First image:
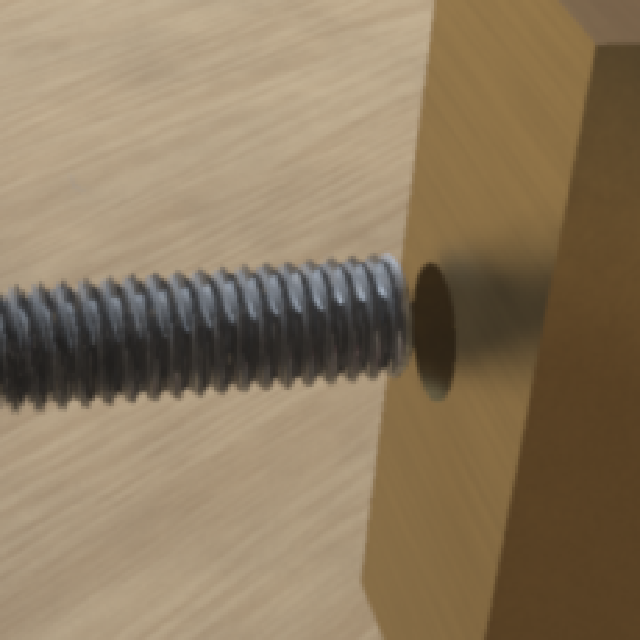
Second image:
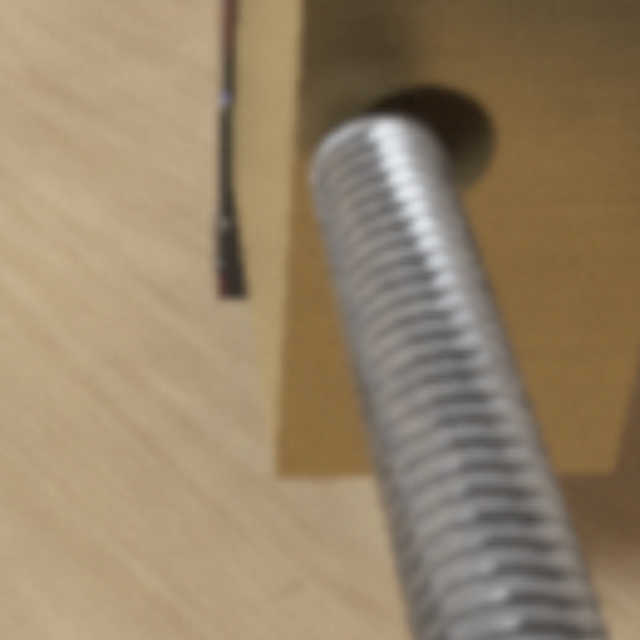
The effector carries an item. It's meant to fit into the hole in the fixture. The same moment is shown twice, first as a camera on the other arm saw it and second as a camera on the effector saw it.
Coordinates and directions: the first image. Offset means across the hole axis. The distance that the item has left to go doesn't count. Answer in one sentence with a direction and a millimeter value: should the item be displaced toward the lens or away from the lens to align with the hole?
It should be displaced 4.8 mm toward the lens.

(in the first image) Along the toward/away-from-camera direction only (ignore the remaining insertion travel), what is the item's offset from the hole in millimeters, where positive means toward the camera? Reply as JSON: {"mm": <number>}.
{"mm": -4.8}

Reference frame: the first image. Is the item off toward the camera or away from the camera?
away from the camera

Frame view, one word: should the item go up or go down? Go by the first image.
down

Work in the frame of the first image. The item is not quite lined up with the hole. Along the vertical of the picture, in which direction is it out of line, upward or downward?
Upward
